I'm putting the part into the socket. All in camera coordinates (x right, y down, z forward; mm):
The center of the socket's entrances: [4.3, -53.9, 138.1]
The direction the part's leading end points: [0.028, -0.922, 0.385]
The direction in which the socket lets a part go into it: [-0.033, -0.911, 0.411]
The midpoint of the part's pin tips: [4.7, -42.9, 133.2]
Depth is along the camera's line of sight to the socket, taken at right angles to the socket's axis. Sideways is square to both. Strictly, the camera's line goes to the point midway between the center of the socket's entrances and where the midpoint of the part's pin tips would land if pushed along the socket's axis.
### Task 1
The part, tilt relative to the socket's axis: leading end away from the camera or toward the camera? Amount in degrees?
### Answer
toward, 1 degree
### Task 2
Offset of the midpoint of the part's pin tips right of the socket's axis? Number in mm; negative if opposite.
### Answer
0.0
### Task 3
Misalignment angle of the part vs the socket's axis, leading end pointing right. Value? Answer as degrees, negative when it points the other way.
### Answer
4
